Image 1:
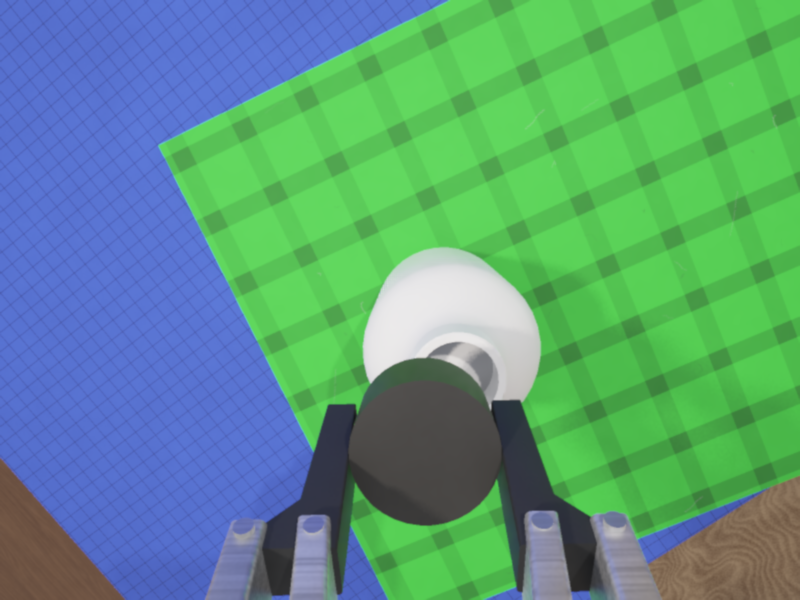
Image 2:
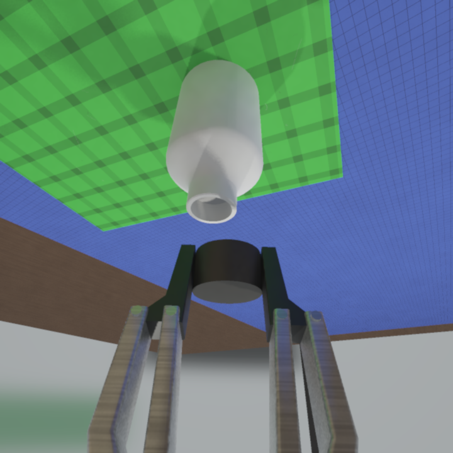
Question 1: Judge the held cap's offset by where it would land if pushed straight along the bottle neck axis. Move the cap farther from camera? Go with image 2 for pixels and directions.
Yes
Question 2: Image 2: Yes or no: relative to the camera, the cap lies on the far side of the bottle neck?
No
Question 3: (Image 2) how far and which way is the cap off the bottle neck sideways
12.0 mm right
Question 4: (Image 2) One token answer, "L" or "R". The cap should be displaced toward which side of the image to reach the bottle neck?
L
